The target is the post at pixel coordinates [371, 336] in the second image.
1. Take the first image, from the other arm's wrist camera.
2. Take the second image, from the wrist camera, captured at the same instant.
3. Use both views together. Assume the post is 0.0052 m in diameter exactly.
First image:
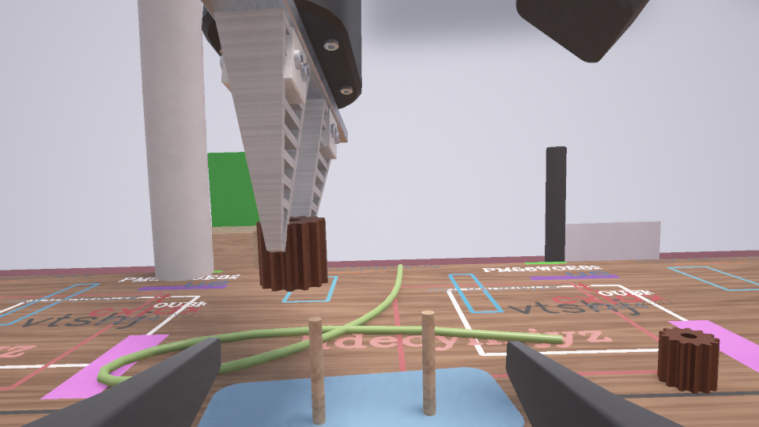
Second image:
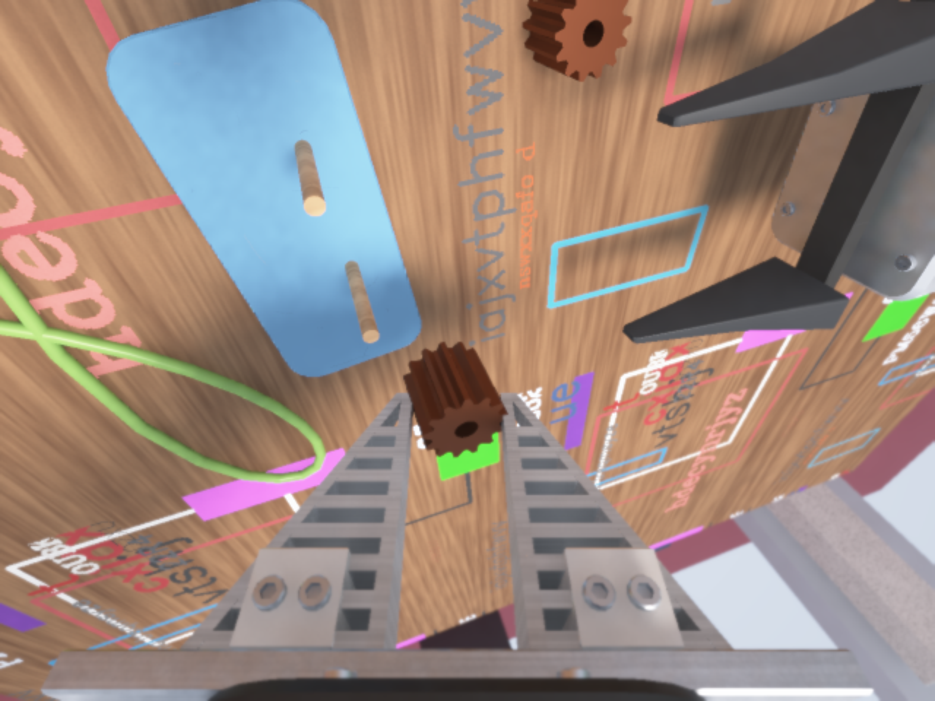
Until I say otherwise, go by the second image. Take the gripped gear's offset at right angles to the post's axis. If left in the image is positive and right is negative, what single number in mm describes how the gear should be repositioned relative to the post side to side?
+17 mm

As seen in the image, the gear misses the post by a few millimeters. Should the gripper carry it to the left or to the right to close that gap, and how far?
To the left, 17 mm

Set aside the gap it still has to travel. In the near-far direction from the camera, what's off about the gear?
It's too far from the camera.

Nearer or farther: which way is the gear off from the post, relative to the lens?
Farther

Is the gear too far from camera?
Yes
